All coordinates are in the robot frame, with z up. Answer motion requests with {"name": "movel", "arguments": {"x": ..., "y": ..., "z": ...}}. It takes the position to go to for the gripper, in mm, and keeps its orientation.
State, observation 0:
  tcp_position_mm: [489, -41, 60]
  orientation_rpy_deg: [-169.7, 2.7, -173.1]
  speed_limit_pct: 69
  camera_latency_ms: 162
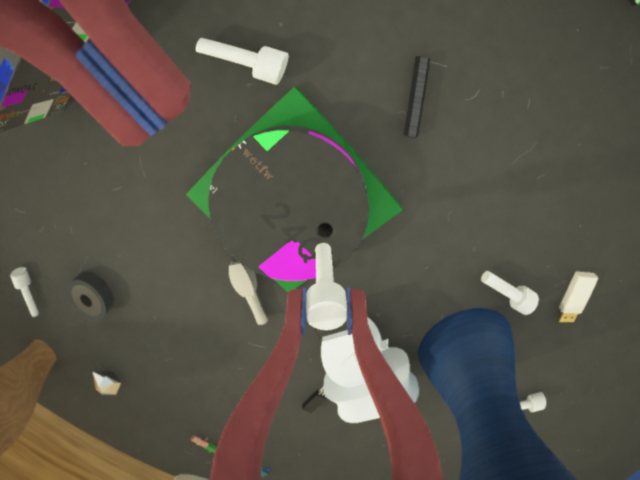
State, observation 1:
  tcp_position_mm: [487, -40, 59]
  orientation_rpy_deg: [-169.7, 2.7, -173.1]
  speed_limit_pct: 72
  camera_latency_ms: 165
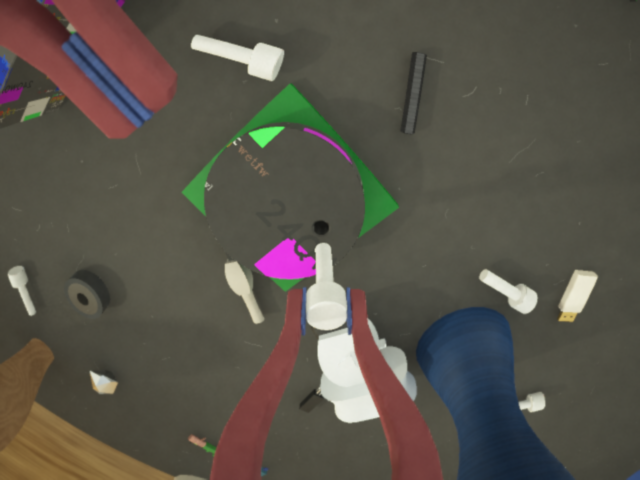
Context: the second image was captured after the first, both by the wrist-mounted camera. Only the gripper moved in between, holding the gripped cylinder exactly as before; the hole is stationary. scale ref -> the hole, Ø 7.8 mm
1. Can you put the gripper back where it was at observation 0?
{"name": "movel", "arguments": {"x": 489, "y": -41, "z": 60}}
